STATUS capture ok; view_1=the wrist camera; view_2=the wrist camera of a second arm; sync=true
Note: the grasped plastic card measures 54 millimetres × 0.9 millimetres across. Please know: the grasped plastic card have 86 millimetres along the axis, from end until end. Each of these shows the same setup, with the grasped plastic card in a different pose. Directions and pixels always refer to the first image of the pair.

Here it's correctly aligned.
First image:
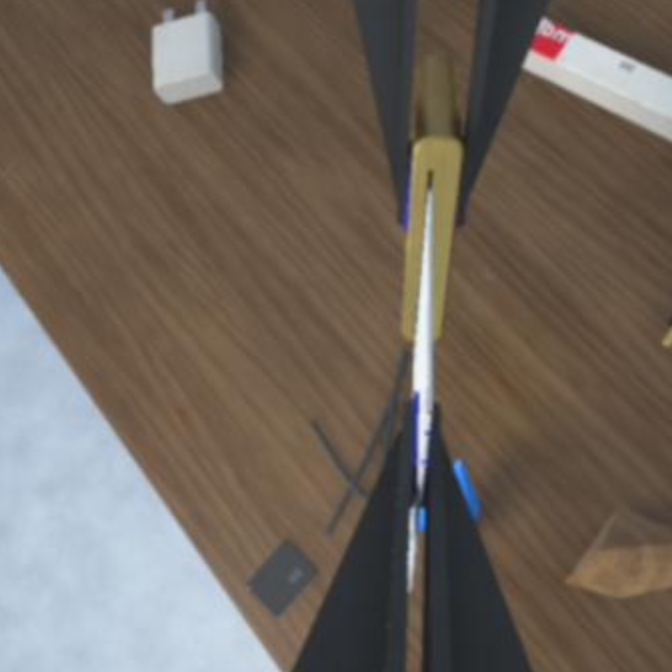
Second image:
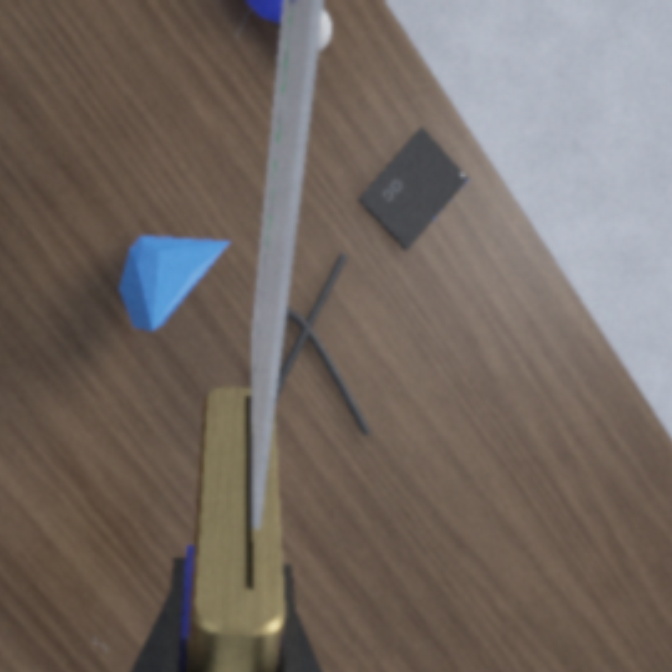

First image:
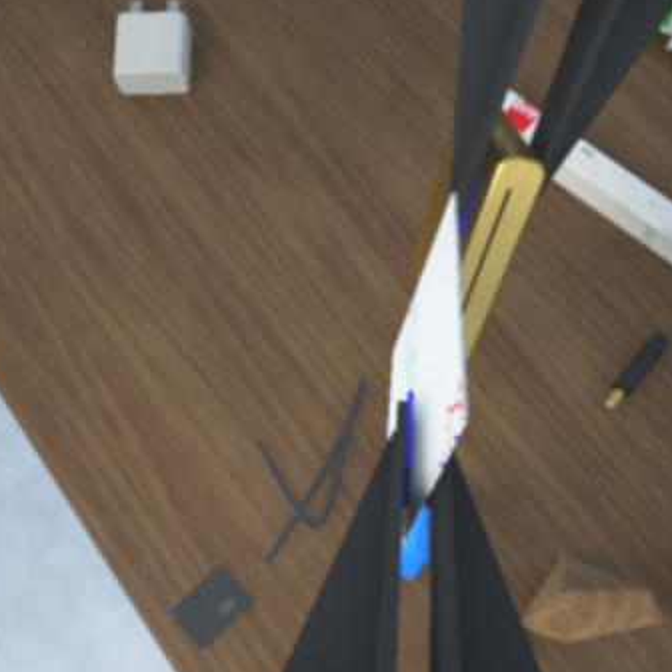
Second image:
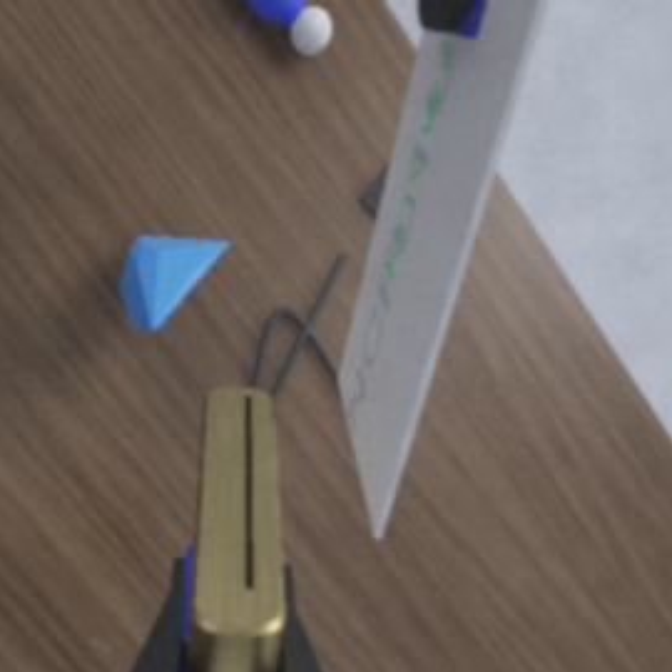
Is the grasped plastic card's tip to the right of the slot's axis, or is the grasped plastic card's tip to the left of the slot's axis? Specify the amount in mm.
14.7 mm left
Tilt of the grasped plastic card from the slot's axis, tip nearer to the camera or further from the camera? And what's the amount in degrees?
2.7° nearer
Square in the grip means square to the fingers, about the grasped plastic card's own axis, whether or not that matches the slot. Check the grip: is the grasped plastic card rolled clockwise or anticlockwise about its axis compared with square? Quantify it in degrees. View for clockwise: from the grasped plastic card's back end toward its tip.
13.7° clockwise
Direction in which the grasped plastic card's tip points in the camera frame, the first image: [0.08, -0.70, 0.71]
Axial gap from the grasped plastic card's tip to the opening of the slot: 6.5 mm
